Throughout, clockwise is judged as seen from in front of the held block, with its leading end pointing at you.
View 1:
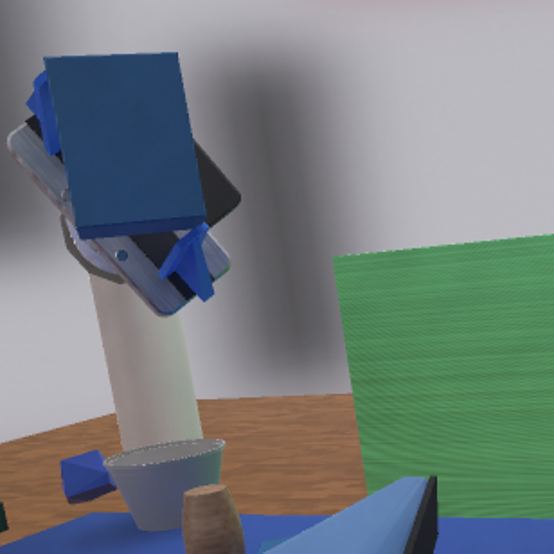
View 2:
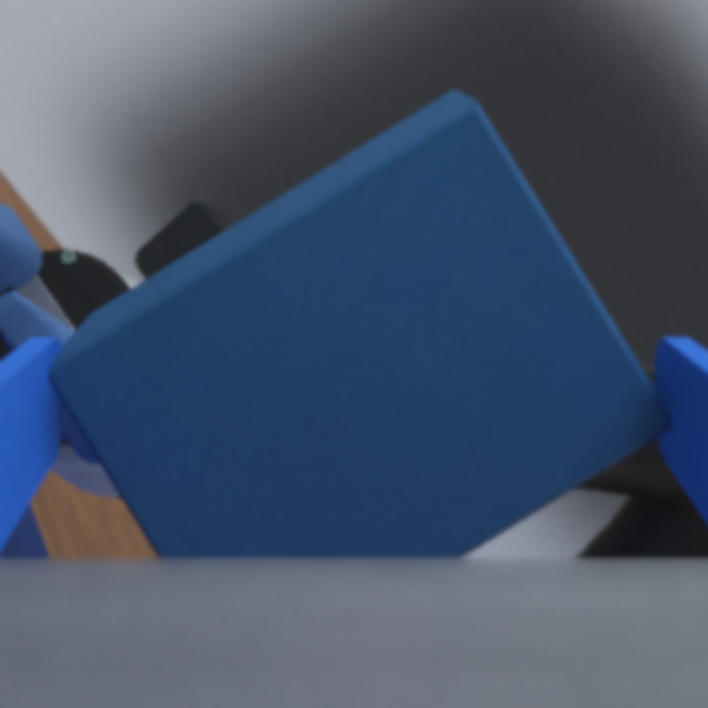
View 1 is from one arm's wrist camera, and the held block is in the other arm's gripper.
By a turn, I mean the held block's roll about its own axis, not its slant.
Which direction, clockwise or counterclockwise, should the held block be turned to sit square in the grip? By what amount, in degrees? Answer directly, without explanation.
Counterclockwise, 31.7 degrees
